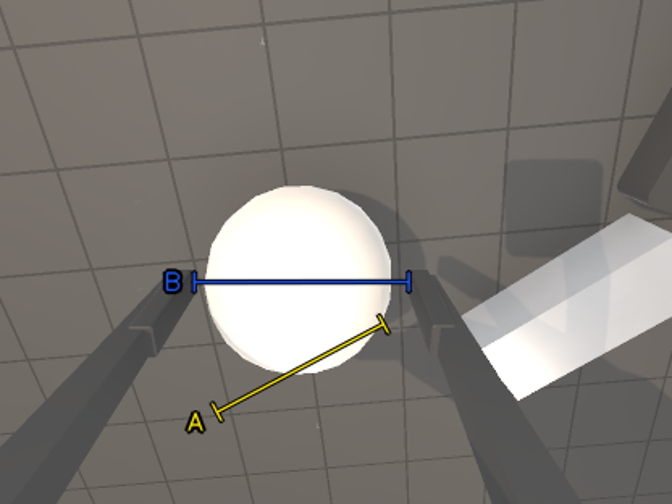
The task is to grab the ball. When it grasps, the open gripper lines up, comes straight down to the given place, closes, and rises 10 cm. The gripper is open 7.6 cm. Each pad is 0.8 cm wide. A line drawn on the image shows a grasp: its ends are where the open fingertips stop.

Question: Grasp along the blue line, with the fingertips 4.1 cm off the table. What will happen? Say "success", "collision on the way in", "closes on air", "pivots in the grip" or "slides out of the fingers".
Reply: success
